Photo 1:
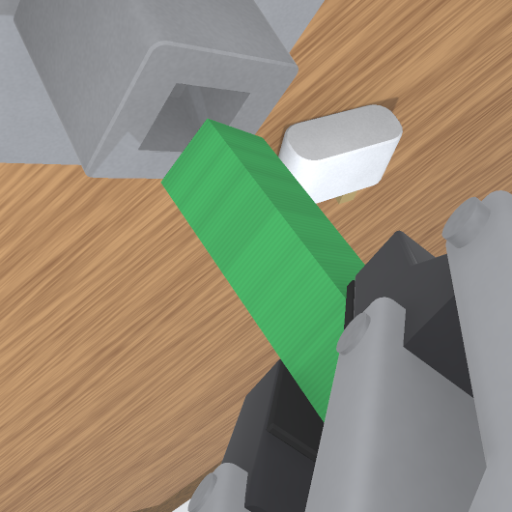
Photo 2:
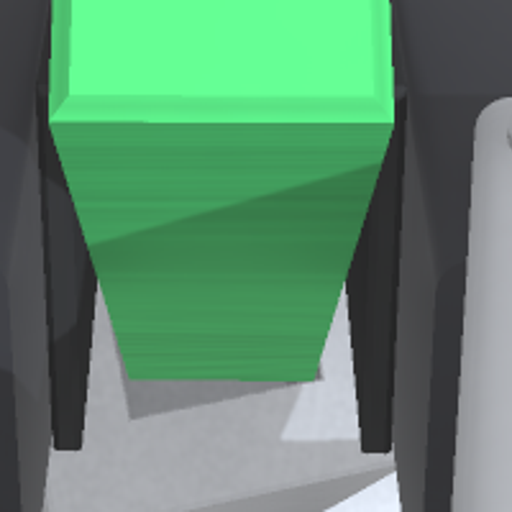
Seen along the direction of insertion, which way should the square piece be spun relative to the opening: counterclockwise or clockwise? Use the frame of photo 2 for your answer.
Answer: It should be spun counterclockwise.
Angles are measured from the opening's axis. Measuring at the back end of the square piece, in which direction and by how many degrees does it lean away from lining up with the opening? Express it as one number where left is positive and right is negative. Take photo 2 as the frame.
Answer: +8°
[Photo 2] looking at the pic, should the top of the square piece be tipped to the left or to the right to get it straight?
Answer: right
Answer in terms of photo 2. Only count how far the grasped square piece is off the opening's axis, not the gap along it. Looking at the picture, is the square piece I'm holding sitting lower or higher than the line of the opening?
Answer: lower
